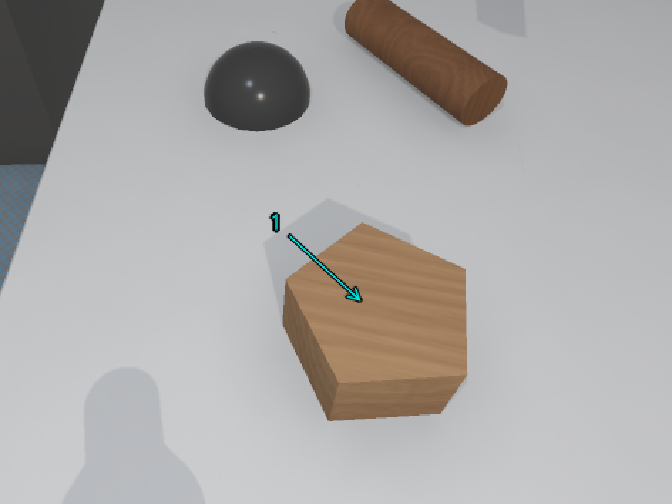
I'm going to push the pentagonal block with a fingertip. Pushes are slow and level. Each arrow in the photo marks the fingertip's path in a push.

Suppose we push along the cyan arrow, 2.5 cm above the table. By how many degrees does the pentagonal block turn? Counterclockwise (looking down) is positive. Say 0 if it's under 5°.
0
